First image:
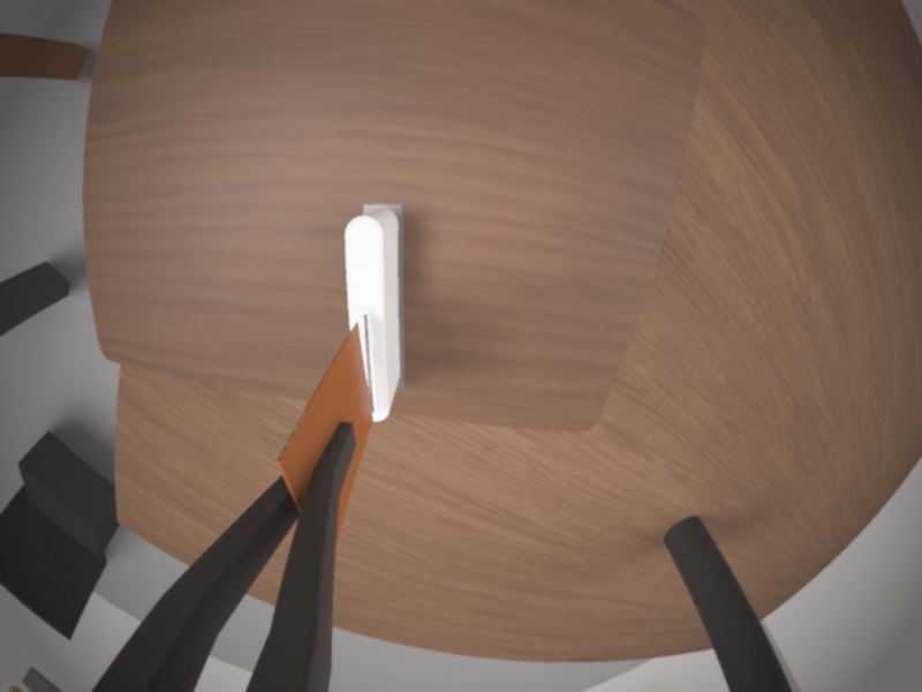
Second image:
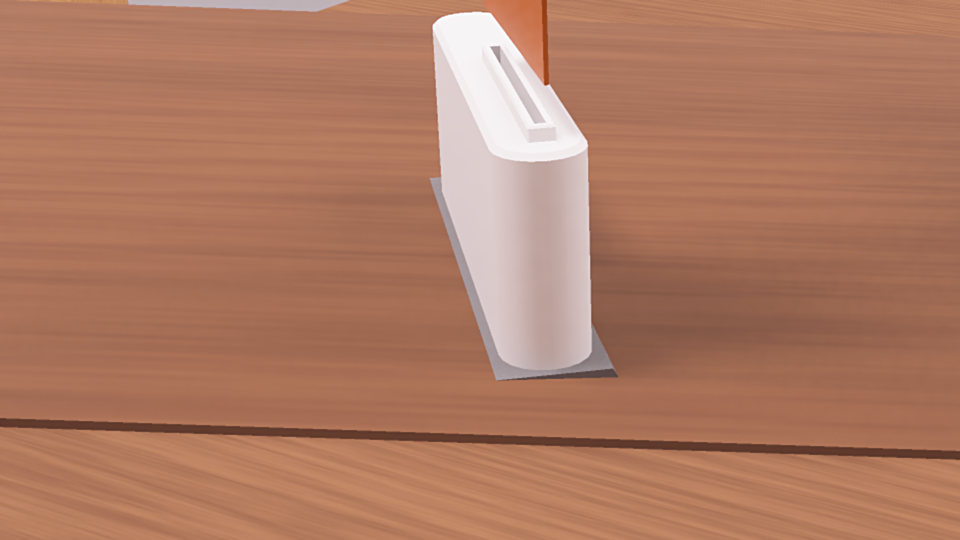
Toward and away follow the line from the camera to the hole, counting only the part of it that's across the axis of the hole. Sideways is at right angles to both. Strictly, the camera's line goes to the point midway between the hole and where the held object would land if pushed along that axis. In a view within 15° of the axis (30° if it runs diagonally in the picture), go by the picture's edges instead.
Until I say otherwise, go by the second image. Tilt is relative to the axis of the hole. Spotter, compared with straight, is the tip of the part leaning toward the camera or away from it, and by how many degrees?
Away from the camera, 2°
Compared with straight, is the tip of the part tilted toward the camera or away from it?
The tip is tilted 2° away from the camera.
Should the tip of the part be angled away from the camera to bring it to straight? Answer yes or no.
no
